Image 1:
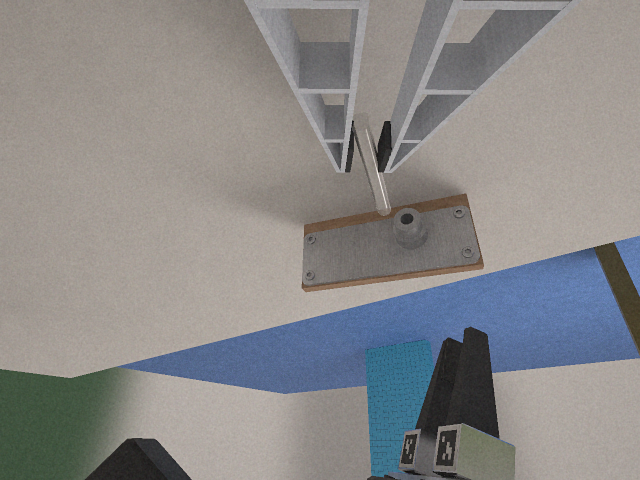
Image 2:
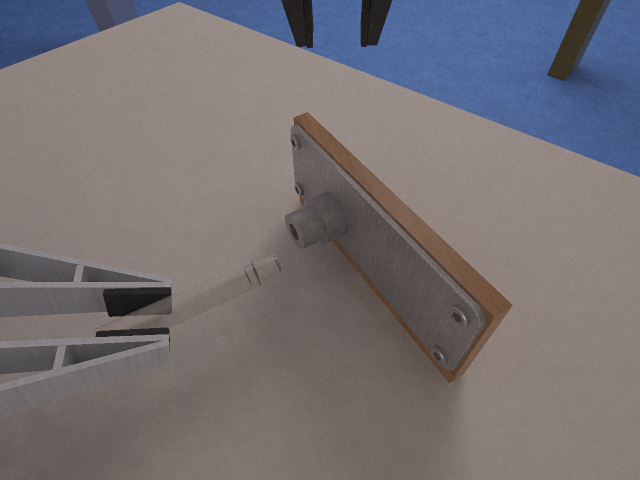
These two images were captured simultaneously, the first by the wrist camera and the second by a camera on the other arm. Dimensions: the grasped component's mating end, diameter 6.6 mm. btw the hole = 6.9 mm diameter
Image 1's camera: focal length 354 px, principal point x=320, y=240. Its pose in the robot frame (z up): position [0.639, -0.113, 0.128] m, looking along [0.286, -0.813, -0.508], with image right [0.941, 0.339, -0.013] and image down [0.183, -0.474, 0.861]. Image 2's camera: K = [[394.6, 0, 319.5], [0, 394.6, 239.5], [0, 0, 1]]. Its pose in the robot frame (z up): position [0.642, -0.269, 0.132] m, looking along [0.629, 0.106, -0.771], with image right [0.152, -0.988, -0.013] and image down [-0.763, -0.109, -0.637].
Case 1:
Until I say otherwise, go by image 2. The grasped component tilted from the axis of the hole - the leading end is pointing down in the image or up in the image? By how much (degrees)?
Down, 1°
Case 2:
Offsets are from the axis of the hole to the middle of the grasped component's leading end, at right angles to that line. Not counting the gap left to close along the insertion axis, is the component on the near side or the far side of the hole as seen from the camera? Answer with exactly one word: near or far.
near
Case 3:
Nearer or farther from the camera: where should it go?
farther
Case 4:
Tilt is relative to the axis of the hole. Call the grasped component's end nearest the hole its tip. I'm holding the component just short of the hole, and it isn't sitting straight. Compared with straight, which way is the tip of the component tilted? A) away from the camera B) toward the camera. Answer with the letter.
B
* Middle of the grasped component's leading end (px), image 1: x=384, y=210
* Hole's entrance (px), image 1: x=406, y=218
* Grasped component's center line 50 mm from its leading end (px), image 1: x=364, y=137
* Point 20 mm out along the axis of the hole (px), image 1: x=400, y=197
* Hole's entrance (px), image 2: x=294, y=232
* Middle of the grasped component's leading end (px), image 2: x=277, y=263
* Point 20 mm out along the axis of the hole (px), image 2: x=243, y=255
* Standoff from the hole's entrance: 11.8 mm
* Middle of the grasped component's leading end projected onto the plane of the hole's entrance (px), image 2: x=307, y=248
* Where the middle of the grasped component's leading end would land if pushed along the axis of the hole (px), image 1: x=388, y=222
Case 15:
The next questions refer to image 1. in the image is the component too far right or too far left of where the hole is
too far left
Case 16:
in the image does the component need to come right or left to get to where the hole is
right
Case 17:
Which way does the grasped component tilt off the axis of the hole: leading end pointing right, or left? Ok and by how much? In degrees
Left, 3°
